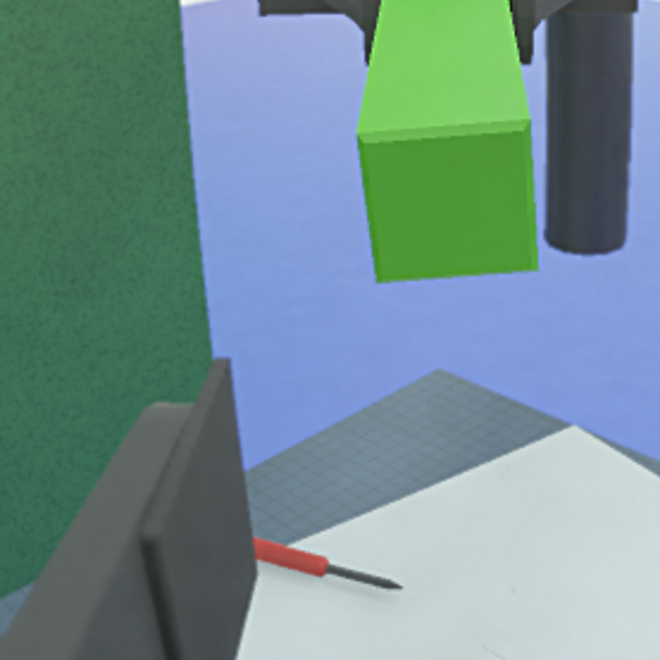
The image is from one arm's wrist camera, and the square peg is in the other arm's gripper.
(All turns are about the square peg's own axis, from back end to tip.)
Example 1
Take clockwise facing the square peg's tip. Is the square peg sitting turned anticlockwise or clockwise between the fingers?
Anticlockwise

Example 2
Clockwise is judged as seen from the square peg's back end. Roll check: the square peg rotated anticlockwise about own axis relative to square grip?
No

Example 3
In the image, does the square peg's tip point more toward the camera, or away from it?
Toward
